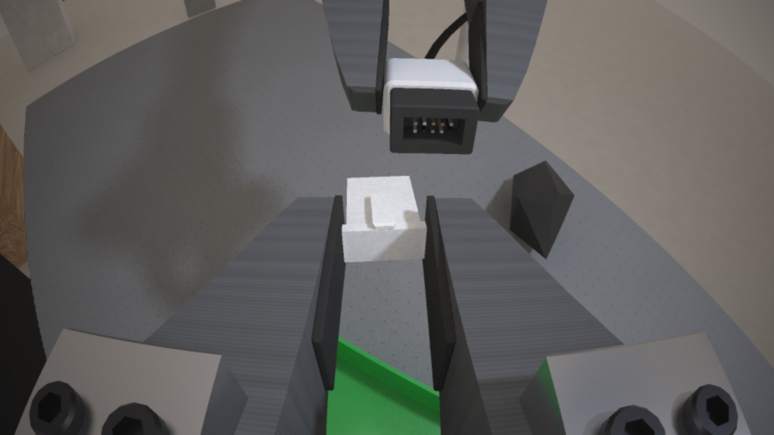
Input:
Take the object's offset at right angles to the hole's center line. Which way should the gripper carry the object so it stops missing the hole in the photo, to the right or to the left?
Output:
It should carry it to the right.
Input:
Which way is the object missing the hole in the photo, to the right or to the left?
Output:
It's missing it to the left.
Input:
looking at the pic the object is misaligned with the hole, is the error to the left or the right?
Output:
to the left
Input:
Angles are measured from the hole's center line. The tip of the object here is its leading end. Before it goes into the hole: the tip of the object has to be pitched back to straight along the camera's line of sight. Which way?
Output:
Toward the lens
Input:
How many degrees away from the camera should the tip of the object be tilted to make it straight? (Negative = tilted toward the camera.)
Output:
-9.3°
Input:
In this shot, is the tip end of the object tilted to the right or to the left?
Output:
It's tilted to the left.
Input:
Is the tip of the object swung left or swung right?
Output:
It's swung left.
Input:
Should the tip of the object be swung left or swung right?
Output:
It should be swung right.
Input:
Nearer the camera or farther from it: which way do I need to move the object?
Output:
Nearer the camera.
